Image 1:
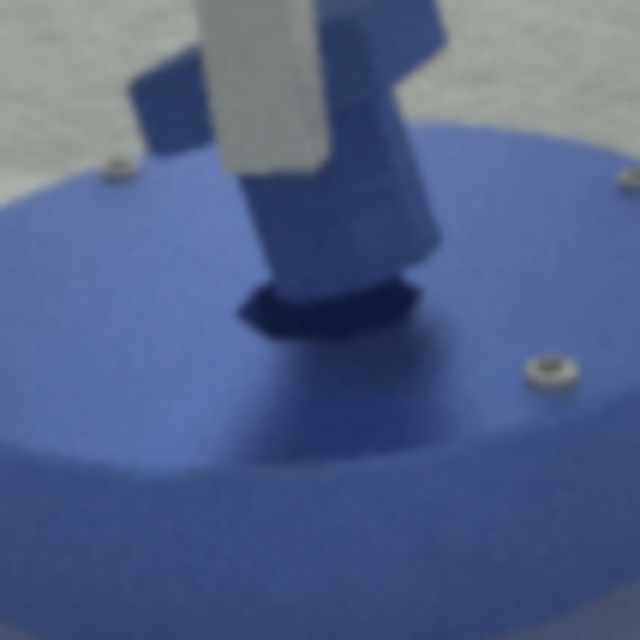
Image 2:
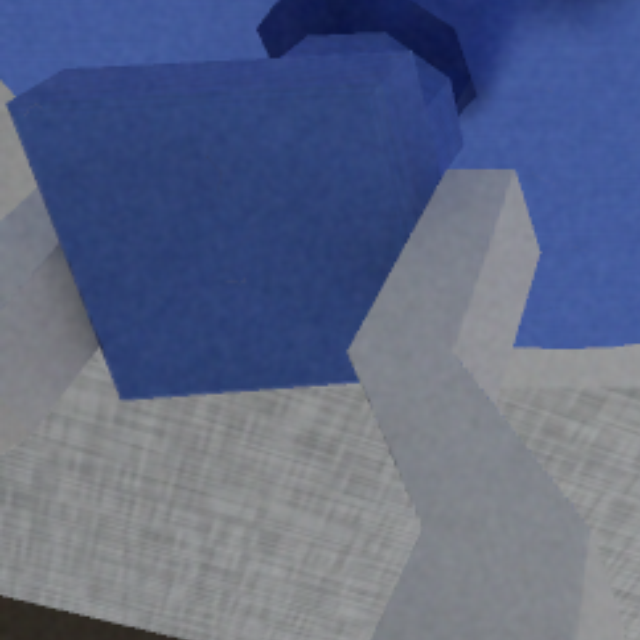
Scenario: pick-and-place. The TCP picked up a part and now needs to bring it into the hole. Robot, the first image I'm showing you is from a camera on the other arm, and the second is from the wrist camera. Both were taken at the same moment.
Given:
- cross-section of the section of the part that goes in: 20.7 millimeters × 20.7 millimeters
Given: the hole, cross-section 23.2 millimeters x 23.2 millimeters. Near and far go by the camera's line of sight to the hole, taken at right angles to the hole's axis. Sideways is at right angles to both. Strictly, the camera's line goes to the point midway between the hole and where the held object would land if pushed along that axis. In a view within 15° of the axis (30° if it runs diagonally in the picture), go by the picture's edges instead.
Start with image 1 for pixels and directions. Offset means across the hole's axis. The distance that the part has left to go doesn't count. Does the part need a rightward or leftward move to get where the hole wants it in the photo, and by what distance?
Leftward, 4.4 mm
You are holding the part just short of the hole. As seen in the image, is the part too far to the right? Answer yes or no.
Yes
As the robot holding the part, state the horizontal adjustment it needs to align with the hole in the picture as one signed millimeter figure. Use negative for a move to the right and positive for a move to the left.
+4.4 mm
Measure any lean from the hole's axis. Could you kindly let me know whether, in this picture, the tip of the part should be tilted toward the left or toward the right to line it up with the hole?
The tip should be tilted toward the left.
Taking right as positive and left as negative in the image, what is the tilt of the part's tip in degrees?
12°
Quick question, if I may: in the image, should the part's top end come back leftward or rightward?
It should come back 12° rightward.
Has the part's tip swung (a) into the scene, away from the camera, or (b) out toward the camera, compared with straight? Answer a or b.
b
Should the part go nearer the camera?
No
